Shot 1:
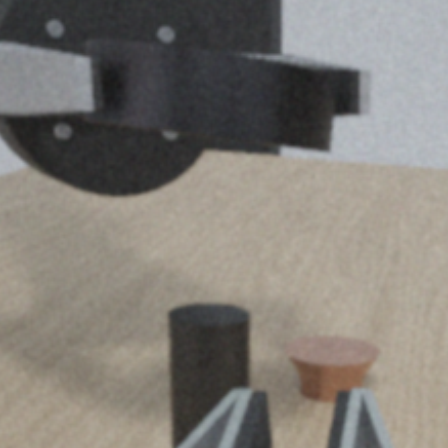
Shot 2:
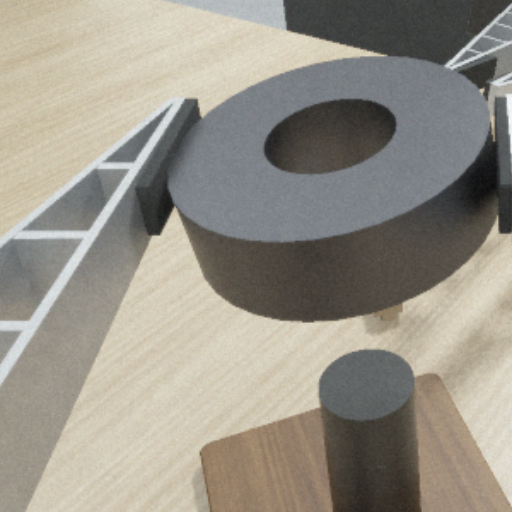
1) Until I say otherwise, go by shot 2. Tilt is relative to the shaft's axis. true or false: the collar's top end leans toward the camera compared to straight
true
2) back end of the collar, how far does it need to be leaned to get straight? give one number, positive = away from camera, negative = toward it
+4°
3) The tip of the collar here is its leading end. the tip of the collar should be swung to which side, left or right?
left
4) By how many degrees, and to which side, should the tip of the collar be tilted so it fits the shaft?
8° to the left
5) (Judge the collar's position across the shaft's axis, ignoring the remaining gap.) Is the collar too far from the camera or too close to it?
Too far from the camera, by 1 mm.
